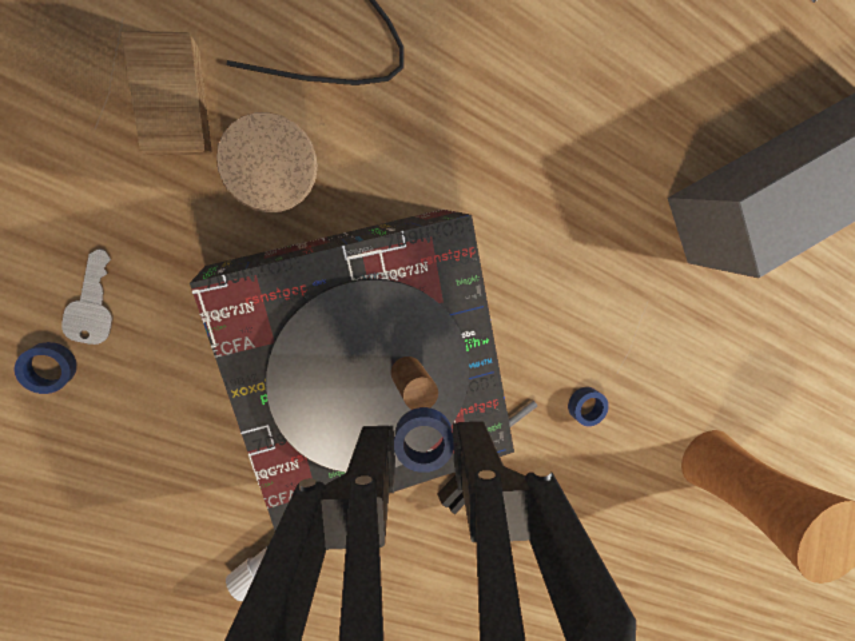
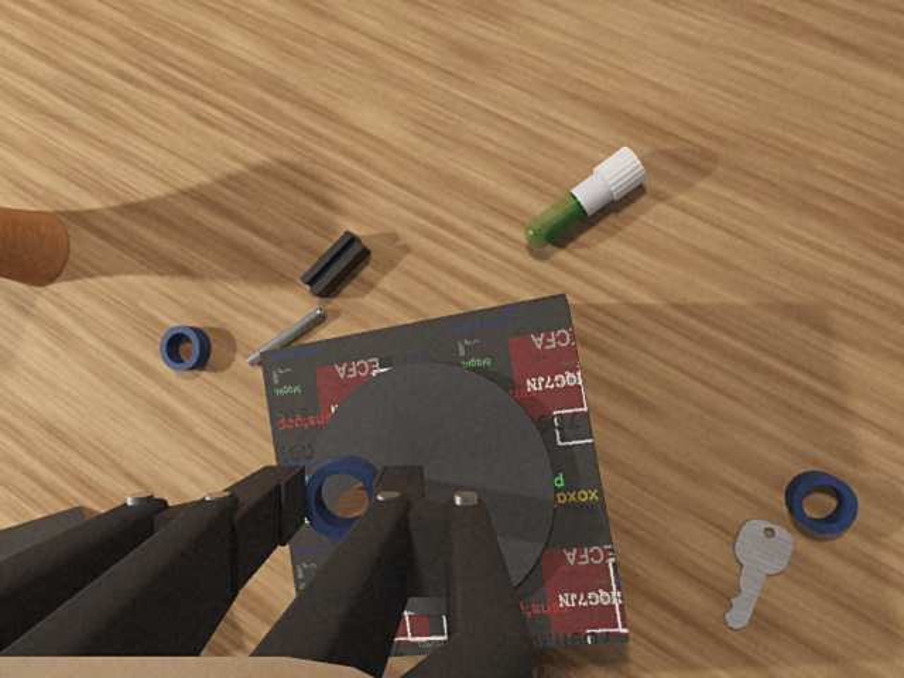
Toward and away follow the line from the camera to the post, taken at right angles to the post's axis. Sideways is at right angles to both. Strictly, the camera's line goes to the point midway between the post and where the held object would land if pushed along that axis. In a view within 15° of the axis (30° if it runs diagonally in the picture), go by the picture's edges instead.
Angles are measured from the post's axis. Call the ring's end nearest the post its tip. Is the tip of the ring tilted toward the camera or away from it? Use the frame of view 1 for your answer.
away

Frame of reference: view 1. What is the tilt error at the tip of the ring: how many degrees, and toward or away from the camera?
7° away from the camera

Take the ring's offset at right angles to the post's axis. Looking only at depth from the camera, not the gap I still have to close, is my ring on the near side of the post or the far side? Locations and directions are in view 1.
It's on the far side.

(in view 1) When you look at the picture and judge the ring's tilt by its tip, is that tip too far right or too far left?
The tip is too far right.

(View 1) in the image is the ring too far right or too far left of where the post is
too far left
